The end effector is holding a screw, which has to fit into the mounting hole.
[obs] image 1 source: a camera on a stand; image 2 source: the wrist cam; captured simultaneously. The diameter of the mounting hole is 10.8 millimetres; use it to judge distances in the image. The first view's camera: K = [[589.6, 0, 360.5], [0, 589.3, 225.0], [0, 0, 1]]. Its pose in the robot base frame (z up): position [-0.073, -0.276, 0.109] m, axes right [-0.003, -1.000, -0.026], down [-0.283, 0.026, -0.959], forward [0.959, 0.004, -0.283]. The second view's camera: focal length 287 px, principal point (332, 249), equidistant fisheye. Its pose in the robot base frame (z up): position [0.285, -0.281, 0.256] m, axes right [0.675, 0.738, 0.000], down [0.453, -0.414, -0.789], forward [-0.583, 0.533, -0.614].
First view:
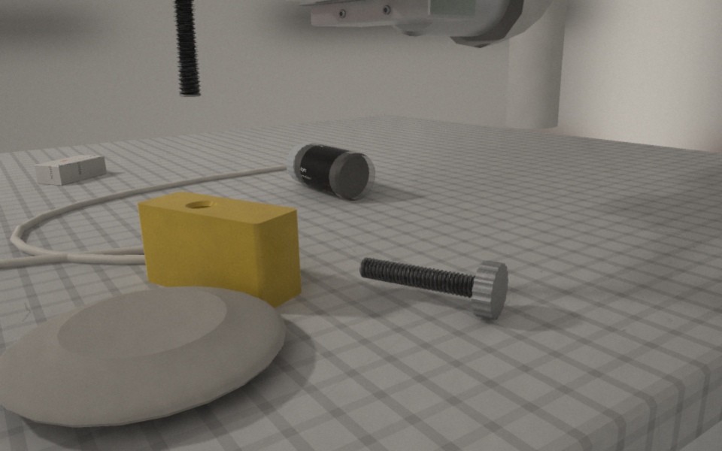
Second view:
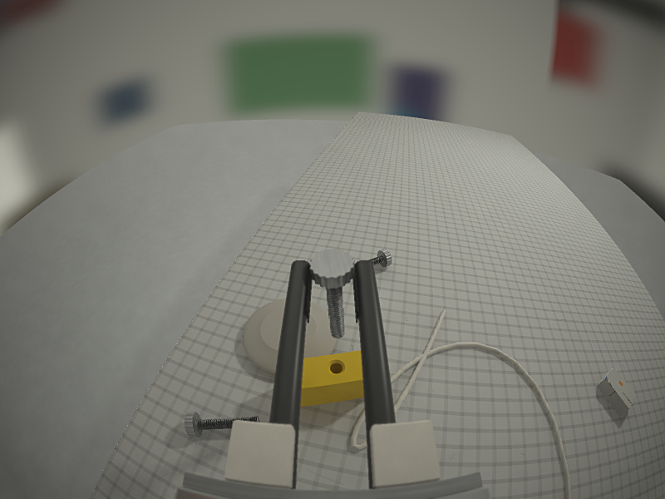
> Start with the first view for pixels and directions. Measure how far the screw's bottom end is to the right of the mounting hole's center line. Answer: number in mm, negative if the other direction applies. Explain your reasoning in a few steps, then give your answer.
Tip at (190, 95), mounting hole at (201, 204)
Gap along the axis ≈ 50.8 mm
Pushed straight in, it lands at (201, 204)
Its miss has a component of 0.6 px to the right
Scale that way ≈ 2.16 px/mm
Offset = 0.6 / 2.16 = 0.3 mm
Answer: 0.3

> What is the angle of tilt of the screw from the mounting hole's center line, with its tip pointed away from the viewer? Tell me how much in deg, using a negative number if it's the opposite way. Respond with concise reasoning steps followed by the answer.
If it were straight, the screw would be seen about 87° from end-on
It's seen about 84° from end-on
Its upper end leans 87 - 84 = 3° toward the viewer, so its tip points away from the viewer
Answer: 3

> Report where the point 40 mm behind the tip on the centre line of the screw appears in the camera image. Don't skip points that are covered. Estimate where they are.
(183, 1)

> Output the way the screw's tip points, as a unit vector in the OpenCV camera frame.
[-0.02, 0.95, 0.32]

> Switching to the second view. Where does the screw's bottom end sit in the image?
(337, 333)

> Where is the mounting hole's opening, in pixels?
(336, 367)

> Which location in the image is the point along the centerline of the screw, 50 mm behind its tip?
(333, 282)

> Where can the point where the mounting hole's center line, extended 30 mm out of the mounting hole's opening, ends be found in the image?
(336, 348)

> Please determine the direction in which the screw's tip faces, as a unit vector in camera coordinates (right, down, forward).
[0.06, 0.79, 0.62]

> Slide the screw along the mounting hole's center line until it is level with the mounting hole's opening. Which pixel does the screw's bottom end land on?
(336, 367)

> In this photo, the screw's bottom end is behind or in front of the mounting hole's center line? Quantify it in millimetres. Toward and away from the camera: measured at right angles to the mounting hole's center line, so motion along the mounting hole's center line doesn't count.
in front, 0.6 mm
